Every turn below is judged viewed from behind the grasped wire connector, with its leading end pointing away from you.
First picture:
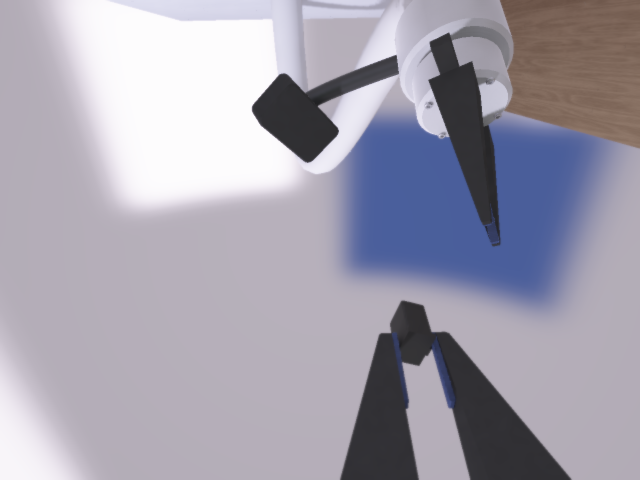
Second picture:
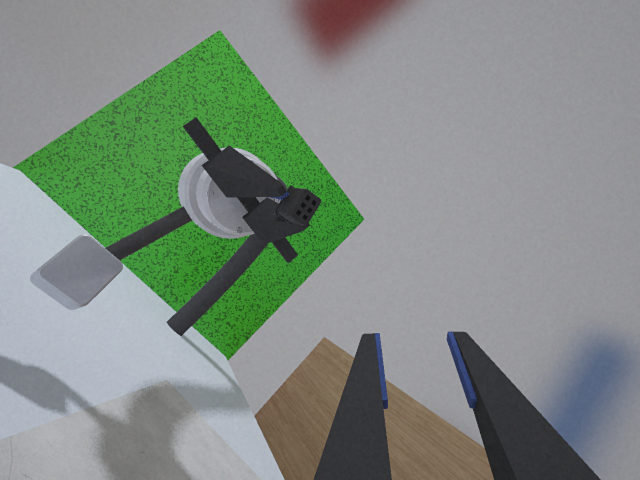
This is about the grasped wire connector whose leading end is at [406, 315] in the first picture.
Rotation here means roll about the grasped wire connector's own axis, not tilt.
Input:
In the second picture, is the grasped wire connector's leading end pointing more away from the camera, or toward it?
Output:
Toward
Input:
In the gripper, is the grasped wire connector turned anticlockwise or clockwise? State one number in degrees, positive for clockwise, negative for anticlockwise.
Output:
19
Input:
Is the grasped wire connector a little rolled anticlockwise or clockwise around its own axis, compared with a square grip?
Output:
Clockwise
